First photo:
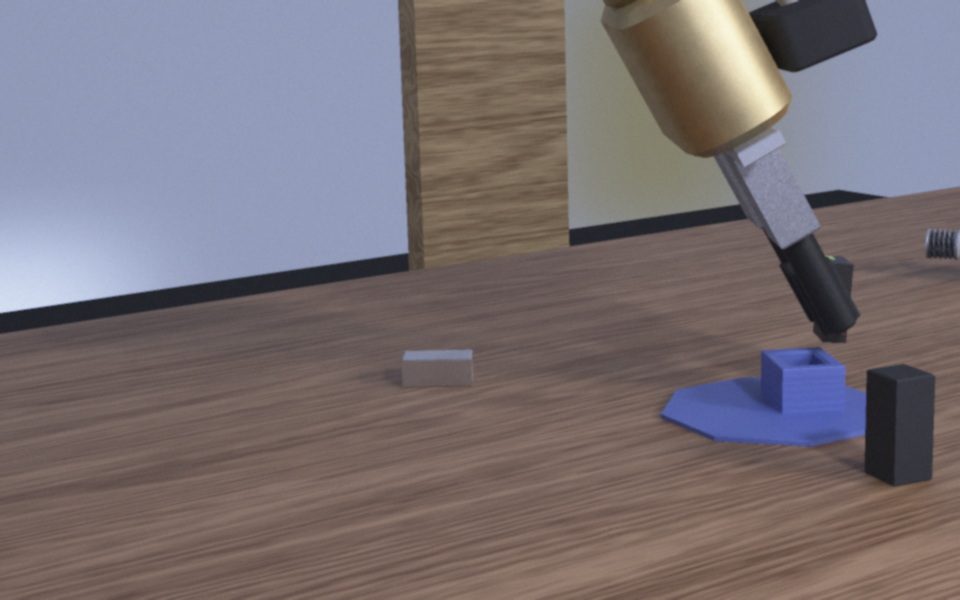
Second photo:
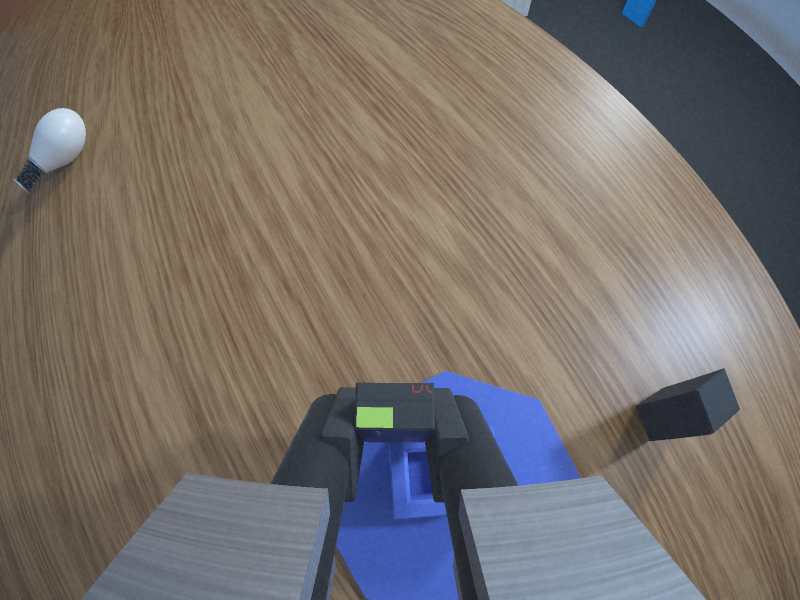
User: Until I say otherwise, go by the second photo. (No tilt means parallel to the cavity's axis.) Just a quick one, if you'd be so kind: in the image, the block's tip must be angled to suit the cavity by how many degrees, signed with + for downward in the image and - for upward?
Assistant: -4°
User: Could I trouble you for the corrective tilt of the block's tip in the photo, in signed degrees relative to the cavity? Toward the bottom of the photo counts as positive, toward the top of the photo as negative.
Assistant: -4°
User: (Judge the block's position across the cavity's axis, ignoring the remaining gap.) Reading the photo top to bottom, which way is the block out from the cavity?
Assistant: Toward the top
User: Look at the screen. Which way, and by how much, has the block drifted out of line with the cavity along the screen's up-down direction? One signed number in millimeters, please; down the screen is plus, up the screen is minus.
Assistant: -14.4 mm
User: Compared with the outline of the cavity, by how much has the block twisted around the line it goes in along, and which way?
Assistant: Clockwise, 4°.
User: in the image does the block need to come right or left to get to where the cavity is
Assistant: right
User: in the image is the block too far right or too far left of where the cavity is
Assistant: too far left
